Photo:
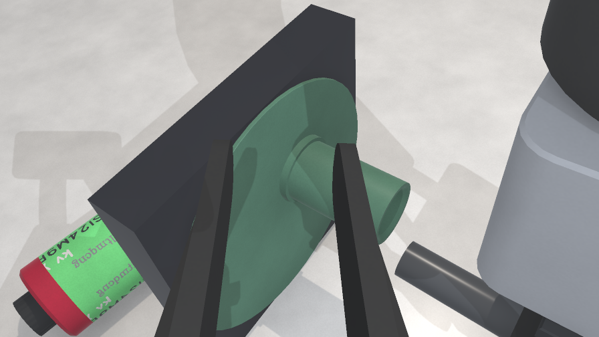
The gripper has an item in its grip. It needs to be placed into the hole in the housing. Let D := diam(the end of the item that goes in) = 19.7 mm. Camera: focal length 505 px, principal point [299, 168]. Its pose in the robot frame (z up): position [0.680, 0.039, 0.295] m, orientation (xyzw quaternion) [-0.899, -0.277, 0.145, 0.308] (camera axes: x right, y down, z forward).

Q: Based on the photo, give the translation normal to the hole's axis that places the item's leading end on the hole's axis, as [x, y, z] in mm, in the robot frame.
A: [0.0, 3.0, 28.5]
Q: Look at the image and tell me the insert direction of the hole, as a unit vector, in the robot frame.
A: [-1.00, 0.00, 0.00]
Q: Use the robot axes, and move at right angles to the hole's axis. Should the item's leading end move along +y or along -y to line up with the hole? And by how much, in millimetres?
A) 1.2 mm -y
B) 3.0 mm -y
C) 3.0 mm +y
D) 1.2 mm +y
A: C
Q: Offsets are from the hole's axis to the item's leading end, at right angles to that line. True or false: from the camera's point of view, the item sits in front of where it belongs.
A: False
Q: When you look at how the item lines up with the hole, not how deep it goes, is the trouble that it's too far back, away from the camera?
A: Yes
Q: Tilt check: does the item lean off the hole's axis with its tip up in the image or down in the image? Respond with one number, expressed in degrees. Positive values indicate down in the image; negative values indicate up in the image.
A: -2
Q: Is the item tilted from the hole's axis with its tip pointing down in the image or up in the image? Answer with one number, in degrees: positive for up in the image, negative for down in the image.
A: +2
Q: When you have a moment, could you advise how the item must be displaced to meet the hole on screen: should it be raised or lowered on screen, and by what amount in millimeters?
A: Raised, 16.8 mm
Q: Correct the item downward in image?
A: No
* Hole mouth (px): [393, 213]
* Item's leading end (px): [404, 258]
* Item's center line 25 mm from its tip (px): [449, 284]
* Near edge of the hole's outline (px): [388, 210]
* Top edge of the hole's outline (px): [405, 190]
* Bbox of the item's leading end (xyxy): [394, 241, 414, 274]
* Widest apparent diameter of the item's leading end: 38 px
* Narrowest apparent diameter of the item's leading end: 6 px
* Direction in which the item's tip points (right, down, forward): [-0.80, -0.44, 0.41]
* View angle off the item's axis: 81°
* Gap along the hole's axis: 9.7 mm
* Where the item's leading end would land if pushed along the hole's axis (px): [387, 249]
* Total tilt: 2°
